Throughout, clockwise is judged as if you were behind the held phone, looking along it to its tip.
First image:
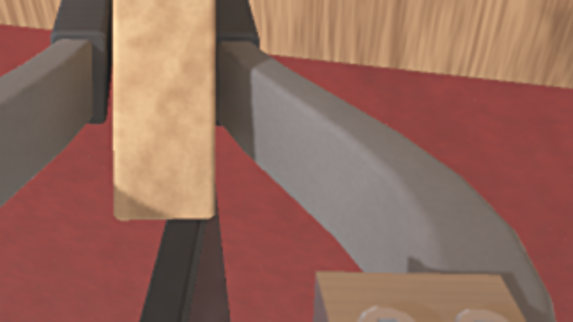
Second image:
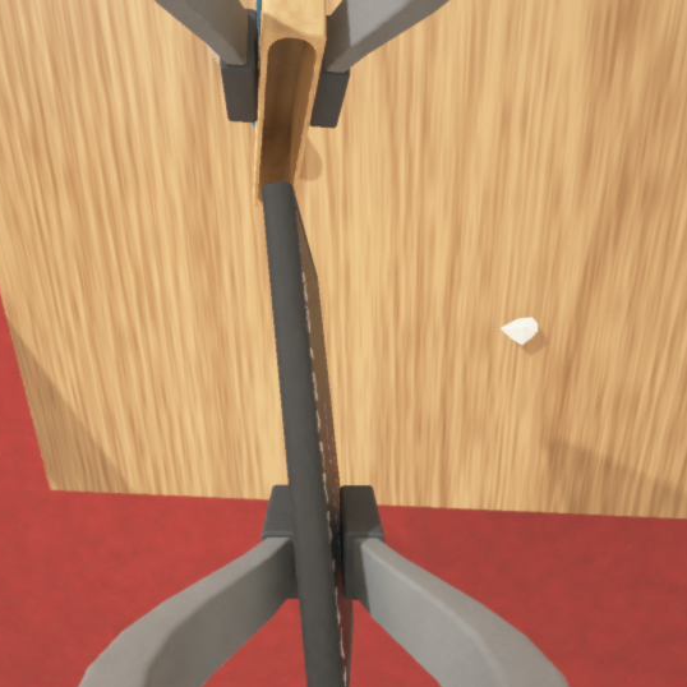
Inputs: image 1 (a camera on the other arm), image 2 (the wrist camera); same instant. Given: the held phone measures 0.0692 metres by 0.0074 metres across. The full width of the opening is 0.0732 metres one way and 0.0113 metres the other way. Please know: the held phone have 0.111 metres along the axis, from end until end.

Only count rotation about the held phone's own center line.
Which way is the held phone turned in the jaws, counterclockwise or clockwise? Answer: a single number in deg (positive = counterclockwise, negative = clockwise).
5
